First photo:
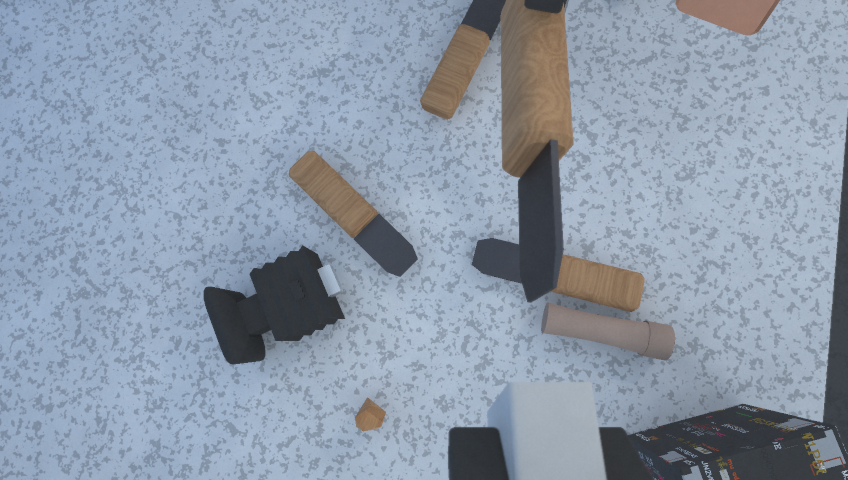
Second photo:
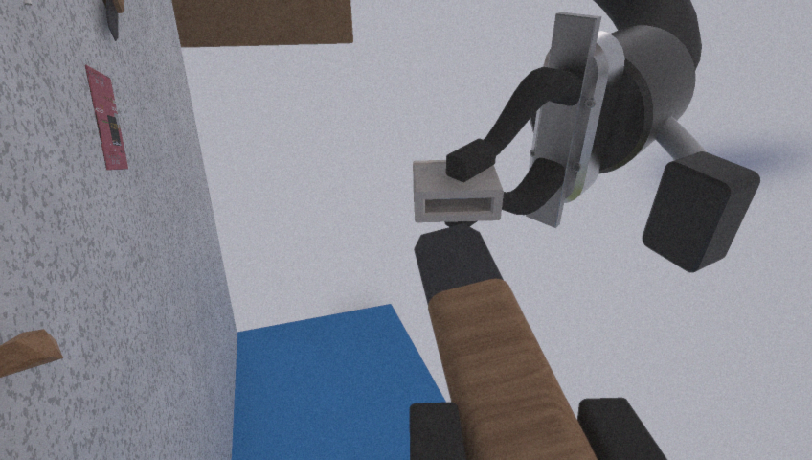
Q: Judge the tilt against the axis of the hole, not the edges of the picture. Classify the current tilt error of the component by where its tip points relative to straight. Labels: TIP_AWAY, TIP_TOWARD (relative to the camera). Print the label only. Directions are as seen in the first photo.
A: TIP_AWAY
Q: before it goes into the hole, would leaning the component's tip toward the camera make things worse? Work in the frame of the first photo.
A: no
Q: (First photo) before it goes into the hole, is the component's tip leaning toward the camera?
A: no
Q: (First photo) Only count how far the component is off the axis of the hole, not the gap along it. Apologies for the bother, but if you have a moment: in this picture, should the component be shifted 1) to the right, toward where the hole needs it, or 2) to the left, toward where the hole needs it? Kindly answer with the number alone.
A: 2
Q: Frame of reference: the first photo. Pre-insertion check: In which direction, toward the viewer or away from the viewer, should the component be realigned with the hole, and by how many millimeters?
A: Toward the viewer, 9.5 mm
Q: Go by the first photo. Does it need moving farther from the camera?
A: No.
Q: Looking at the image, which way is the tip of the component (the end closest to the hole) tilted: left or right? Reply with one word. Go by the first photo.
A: left
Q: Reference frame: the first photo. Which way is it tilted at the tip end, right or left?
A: left
